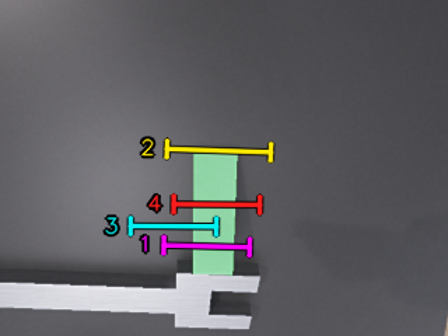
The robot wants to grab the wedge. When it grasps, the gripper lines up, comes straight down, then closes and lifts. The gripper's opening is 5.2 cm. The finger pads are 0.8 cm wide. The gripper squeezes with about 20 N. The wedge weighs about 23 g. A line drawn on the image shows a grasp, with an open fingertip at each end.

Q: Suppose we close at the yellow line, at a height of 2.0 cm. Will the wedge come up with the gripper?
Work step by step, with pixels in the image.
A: Open fingertips: (167, 148) and (270, 152)
Way in: clear.
Between the pads: nothing. They close 4.7 cm to the side of it.
Answer: No
